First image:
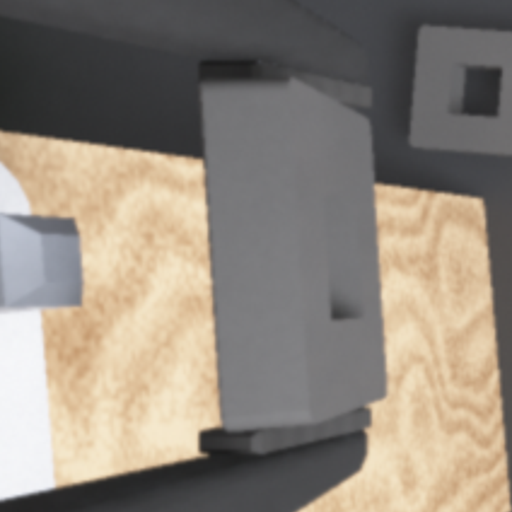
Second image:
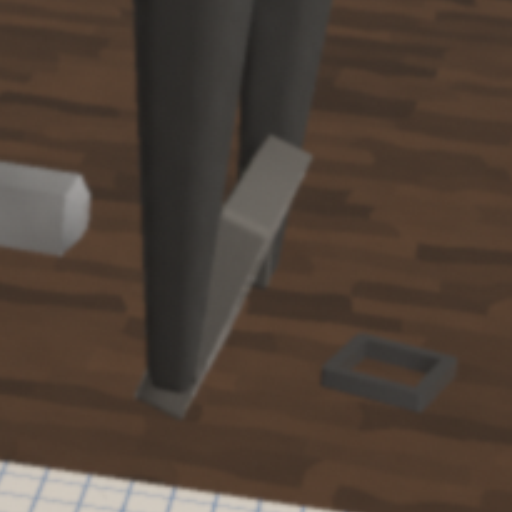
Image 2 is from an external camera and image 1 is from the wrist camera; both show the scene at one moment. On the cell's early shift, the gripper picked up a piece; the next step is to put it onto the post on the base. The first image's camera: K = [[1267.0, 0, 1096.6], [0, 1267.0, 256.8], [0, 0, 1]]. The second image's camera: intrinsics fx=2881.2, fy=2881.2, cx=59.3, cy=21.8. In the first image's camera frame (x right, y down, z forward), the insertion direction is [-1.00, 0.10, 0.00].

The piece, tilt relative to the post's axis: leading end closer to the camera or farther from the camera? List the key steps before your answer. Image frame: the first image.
If it were straight, the piece would be seen about 57° from end-on
It's seen about 75° from end-on
Its rear end leans 75 - 57 = 18° farther from the camera, so its leading end points closer to the camera
So: closer
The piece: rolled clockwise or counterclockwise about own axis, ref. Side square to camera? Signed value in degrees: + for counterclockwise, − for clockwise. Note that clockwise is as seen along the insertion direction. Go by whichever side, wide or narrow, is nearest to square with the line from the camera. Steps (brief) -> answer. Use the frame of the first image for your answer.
Across its leading end, its midline runs from [253, 101] to [274, 417]
Square to the camera, that would run from [251, 100] to [276, 416]
So it's rolled about 2° clockwise
So: -2
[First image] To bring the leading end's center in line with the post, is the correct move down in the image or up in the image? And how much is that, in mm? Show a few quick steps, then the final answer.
Leading end at [264, 259], post at [62, 258]
Gap along the axis ≈ 14.9 mm
Pushed straight on, it lands at [90, 276]
Its miss has a component of 20.0 px down in the image
Scale that way ≈ 11.85 px/mm
Offset = 20.0 / 11.85 = 1.7 mm
So: up, 1.7 mm
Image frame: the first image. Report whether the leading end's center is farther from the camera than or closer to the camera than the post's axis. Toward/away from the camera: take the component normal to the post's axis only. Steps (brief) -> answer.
The first image: leading end at [264, 259], post at [62, 258]
The second image: leading end at [201, 263], post at [85, 217]
Let g be the gap along the axis, d the offset away from the first image's camera, and s the offset downward in the first image
s ≈ 1.7 mm
In the first image it looks 13.3 mm out along the axis: 0.78 g + 0.63 d = 13.3
In the second image it looks 3.1 mm across the axis (down is positive): 0.89 d + 0.45 s = 3.1
Solving: g = 14.9 mm, d = 2.6 mm
So: farther
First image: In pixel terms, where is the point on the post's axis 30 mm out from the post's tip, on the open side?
[420, 223]
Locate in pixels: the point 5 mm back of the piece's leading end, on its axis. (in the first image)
[330, 255]
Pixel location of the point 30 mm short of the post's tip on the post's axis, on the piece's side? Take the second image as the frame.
[331, 257]
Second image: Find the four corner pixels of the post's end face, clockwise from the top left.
[90, 196], [87, 227], [79, 238], [82, 207]
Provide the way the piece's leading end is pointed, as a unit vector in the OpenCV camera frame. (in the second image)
[-0.89, -0.44, 0.12]
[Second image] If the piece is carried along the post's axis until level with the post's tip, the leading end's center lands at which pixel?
[80, 243]
